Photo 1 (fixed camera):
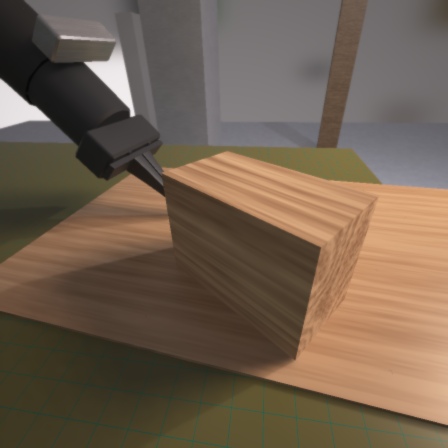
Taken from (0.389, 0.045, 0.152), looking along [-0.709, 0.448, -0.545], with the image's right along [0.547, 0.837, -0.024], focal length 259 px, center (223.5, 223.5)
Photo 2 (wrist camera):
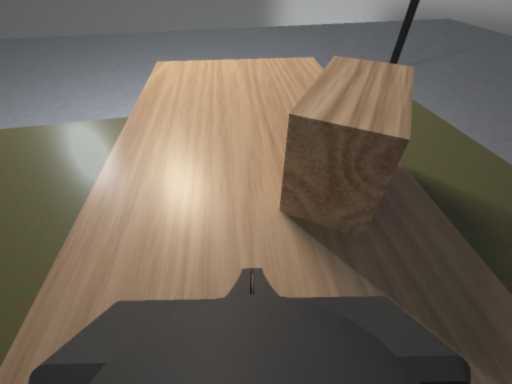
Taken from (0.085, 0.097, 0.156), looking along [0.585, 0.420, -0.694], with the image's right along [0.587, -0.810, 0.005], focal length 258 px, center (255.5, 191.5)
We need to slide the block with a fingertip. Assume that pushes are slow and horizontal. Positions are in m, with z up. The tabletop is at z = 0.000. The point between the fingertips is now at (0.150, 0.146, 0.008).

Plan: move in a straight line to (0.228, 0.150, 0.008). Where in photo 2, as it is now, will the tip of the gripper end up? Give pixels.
(306, 197)

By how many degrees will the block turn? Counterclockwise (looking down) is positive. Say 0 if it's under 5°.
0

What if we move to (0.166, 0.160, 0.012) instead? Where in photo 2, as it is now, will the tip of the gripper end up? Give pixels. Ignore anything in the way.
(249, 240)

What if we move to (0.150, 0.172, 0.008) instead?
(221, 251)

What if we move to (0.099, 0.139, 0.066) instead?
(180, 309)

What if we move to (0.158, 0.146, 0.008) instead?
(259, 262)

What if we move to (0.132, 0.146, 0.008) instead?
(233, 294)

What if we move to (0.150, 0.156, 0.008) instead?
(240, 263)
